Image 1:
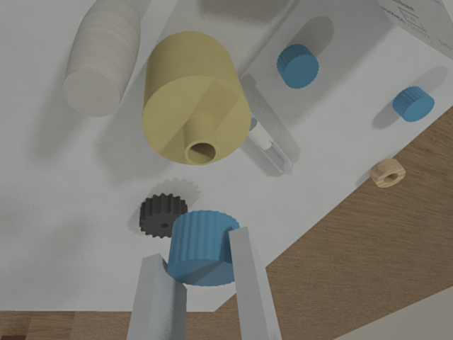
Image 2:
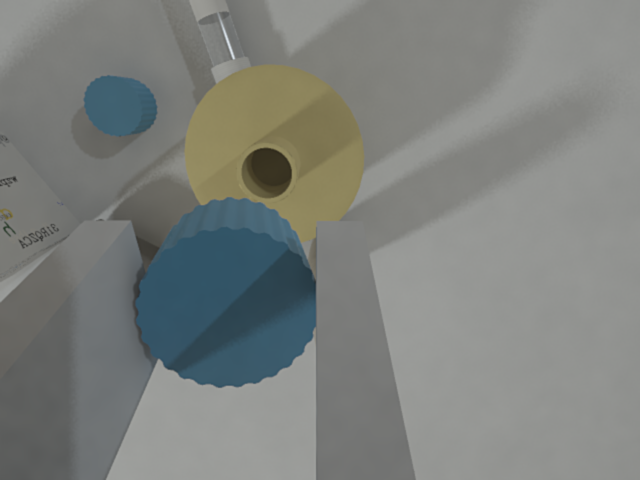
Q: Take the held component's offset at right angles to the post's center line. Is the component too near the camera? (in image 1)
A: Yes

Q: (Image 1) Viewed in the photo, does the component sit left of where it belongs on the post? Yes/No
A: Yes

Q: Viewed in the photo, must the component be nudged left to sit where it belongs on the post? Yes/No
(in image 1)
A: No

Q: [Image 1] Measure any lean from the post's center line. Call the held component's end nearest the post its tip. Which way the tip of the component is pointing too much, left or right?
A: It points too much to the right.

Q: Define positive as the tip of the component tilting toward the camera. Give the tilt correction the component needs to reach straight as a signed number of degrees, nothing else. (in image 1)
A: -2.8
